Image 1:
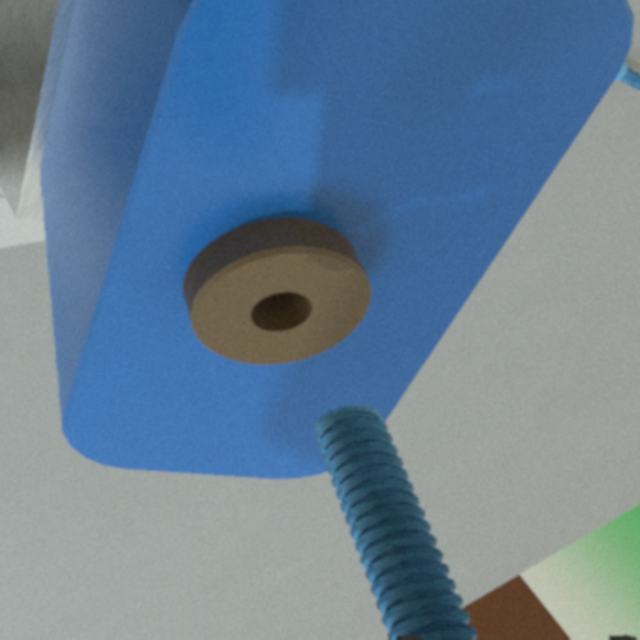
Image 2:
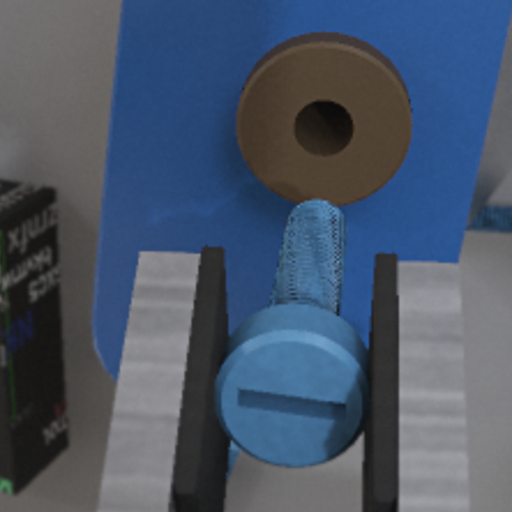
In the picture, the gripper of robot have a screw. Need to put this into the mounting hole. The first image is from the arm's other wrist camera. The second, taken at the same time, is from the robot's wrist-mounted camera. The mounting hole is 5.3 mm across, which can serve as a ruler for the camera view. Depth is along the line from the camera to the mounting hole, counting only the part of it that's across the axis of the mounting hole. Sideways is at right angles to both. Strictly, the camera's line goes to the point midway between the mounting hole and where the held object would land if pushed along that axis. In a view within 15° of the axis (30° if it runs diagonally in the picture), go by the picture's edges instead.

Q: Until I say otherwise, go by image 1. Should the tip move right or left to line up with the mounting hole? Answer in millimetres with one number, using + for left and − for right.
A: 1.7
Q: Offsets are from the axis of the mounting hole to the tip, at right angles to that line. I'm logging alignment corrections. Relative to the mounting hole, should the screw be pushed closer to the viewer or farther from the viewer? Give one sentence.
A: It should be pushed farther from the viewer.
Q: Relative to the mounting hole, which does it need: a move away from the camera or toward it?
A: away
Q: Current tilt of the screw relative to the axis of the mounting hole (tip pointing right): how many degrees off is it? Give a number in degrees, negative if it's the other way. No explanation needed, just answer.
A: 0
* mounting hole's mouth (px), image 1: [281, 312]
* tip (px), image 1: [347, 422]
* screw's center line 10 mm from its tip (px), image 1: [407, 574]
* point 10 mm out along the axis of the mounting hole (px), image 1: [319, 416]
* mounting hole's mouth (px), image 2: [323, 128]
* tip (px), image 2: [316, 227]
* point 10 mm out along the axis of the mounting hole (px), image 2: [320, 169]
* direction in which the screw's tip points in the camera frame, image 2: [0.02, -0.41, 0.91]
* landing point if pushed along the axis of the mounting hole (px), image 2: [321, 168]
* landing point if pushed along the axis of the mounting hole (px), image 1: [291, 282]
